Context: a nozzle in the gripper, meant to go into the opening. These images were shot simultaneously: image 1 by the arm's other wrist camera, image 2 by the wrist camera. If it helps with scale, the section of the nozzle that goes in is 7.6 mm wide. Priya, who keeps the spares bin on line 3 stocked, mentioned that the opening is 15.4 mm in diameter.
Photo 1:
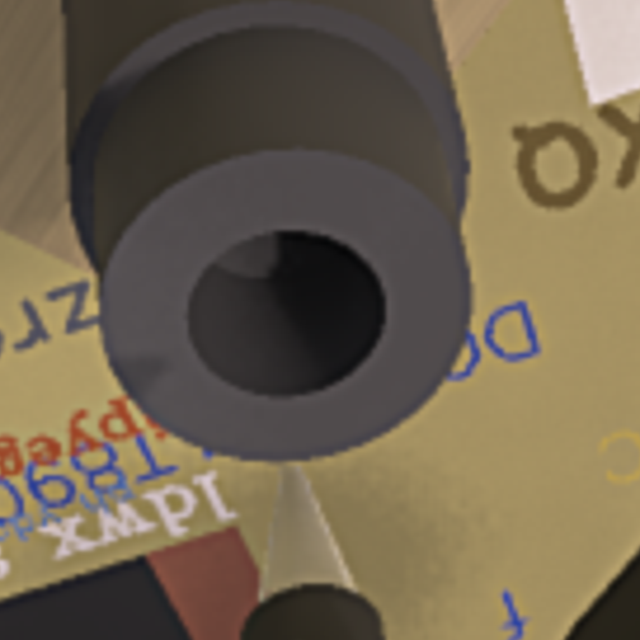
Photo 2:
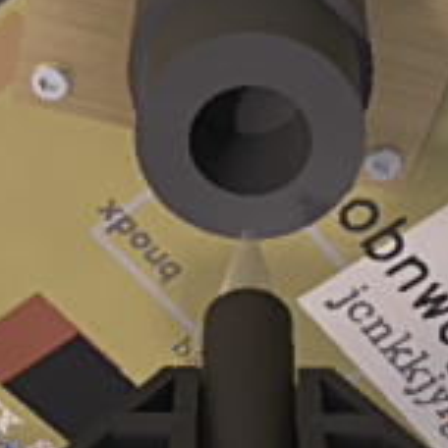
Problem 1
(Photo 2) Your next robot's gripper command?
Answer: It's lined up and straight, so guide it straight in.
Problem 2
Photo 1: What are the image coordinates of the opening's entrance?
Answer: (286, 316)
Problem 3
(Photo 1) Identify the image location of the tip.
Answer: (291, 470)
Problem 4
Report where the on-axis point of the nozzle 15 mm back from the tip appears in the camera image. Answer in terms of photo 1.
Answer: (309, 618)
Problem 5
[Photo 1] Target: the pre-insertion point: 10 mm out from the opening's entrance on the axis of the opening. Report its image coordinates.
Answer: (297, 400)
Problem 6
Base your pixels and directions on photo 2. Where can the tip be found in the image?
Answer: (248, 235)
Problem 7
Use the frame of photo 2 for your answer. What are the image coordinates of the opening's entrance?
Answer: (250, 142)
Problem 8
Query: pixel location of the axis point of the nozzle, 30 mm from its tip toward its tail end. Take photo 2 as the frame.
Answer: (247, 407)
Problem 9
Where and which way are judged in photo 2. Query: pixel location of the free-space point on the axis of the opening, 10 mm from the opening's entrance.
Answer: (250, 185)
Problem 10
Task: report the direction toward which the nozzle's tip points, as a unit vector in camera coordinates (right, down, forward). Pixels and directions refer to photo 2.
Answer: [-0.01, -0.70, 0.71]
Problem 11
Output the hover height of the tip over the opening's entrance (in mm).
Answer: 18.5 mm
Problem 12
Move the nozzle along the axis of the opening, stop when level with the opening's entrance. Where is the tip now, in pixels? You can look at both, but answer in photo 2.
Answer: (248, 152)
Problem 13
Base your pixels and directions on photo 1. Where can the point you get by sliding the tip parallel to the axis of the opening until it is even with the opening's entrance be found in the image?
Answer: (271, 311)
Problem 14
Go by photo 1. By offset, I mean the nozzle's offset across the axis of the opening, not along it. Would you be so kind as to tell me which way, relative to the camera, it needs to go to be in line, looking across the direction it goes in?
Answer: Away from the camera
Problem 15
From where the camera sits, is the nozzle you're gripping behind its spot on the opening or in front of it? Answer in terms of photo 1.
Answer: In front
